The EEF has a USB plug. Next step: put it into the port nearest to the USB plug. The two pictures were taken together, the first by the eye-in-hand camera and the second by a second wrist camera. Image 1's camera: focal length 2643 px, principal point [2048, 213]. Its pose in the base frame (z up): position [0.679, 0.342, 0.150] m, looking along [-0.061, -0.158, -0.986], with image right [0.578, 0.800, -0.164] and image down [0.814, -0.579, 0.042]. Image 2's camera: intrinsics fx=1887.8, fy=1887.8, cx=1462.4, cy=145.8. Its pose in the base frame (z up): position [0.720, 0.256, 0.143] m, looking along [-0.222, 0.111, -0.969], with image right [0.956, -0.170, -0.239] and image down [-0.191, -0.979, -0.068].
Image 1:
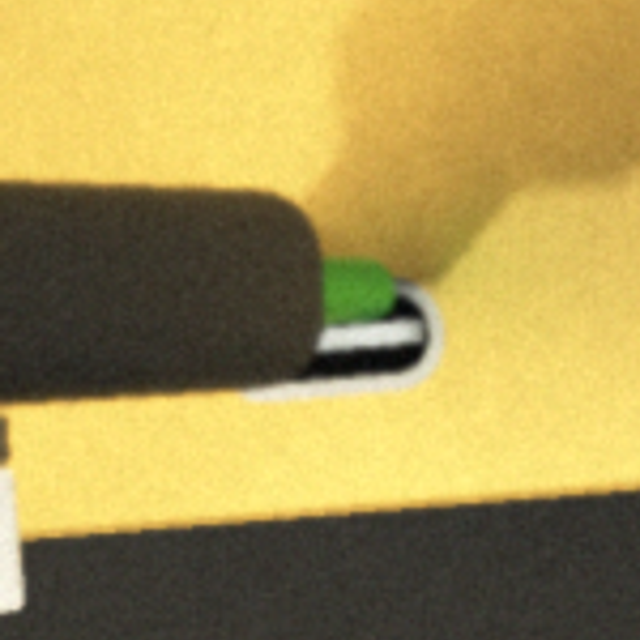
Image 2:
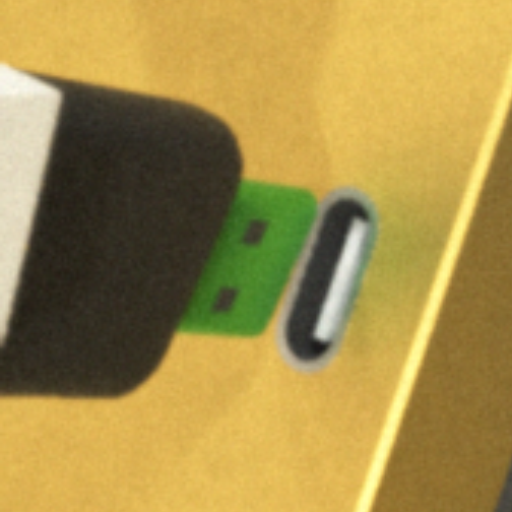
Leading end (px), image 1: [296, 294]
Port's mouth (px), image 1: [327, 339]
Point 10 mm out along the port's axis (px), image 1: [94, 365]
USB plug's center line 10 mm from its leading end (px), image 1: [72, 298]
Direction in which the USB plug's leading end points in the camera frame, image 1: [0.10, 0.02, 0.99]
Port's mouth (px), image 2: [328, 279]
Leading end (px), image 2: [279, 263]
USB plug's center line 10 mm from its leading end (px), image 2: [96, 243]
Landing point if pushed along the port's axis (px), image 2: [303, 263]
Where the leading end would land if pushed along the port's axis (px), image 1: [328, 291]
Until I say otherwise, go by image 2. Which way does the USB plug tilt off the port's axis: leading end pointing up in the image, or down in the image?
Down
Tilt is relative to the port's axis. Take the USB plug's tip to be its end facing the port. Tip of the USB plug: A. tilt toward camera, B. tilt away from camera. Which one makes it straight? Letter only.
B
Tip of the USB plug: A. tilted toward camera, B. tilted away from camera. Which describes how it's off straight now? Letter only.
A
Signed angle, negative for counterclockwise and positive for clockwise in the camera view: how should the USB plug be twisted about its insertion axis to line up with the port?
-1.8°
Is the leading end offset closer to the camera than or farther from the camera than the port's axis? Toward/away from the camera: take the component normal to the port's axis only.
Farther
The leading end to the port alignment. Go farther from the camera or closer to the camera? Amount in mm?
1.6 mm closer
